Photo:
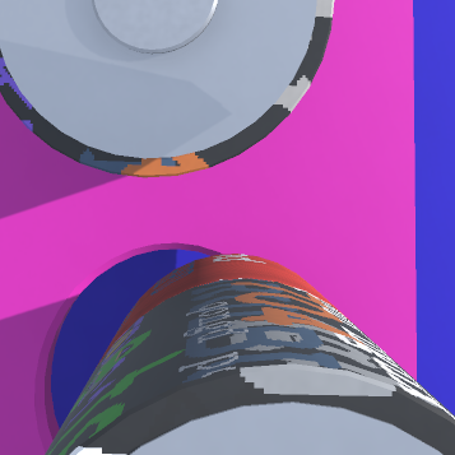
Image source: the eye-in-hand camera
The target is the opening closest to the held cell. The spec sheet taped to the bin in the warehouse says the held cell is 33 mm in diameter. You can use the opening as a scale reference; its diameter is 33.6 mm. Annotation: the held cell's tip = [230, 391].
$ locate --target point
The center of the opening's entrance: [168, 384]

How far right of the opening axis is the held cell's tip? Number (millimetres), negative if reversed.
8.2
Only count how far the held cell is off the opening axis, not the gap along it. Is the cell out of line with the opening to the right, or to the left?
right
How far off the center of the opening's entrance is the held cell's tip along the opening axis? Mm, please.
3.4 mm
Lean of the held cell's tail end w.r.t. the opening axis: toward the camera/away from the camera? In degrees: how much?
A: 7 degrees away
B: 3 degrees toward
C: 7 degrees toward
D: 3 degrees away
C
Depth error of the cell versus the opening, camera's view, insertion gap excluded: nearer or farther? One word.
nearer
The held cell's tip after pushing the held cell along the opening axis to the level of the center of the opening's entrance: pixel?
[230, 380]
